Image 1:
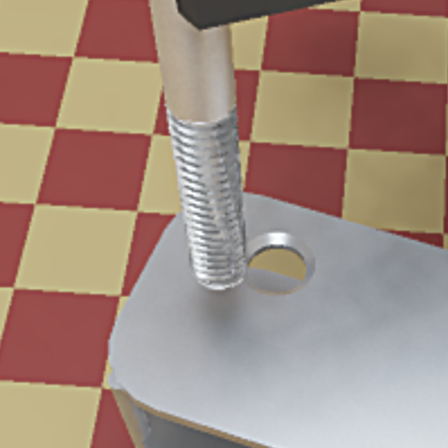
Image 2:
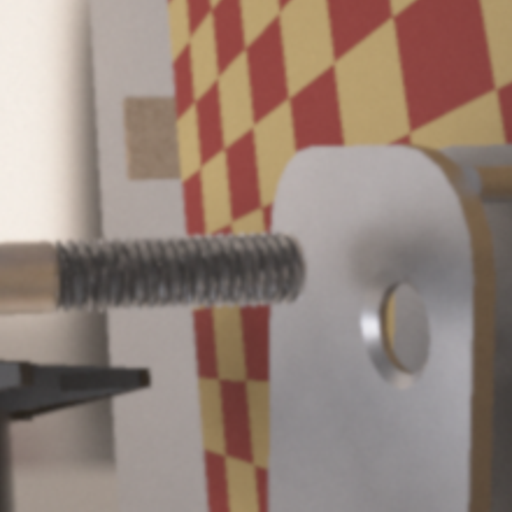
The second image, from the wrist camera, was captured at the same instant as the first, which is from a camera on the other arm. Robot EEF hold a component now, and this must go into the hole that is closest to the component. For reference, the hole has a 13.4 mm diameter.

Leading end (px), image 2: (290, 267)
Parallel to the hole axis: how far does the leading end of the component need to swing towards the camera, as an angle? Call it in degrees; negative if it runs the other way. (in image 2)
2
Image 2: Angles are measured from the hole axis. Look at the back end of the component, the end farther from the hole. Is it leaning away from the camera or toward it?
Toward it
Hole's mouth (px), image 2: (393, 328)
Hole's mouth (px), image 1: (276, 263)
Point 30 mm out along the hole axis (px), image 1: (269, 156)
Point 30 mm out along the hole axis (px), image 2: (193, 332)
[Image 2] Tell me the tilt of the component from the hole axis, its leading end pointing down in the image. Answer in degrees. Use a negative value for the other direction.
-1
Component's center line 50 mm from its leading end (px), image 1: (194, 40)
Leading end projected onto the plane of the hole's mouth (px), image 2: (349, 266)
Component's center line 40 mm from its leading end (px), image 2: (49, 276)
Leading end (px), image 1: (219, 268)
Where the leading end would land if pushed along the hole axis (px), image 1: (224, 298)
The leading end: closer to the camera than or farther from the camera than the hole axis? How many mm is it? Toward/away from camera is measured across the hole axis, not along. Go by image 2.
Farther, 11.2 mm
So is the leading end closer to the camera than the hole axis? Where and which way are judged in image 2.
No
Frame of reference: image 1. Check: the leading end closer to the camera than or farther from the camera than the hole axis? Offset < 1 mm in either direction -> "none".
Closer
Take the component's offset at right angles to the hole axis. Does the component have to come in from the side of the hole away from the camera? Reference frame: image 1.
No
